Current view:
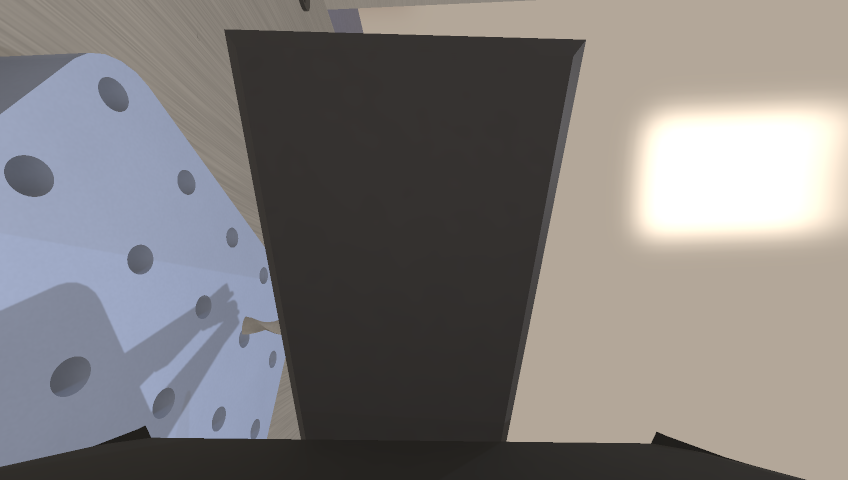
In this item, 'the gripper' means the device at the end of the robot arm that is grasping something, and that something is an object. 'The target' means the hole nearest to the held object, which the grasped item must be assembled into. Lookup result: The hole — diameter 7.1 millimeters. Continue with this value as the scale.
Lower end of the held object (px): (244, 325)
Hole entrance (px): (203, 307)
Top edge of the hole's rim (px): (205, 295)
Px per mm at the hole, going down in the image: 3.4
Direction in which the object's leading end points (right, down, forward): [-1.00, -0.03, -0.03]
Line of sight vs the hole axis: 56°
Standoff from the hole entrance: 13.3 mm
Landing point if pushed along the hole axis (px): (199, 326)

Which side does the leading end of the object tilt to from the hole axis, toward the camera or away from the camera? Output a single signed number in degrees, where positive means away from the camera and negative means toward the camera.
-4

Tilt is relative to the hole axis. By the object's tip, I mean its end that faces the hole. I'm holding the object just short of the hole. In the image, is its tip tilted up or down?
Up

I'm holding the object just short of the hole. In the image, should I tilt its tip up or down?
Down

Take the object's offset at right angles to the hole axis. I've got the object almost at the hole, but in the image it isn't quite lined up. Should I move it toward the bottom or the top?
top

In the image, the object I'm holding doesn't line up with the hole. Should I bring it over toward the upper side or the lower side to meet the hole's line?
upper
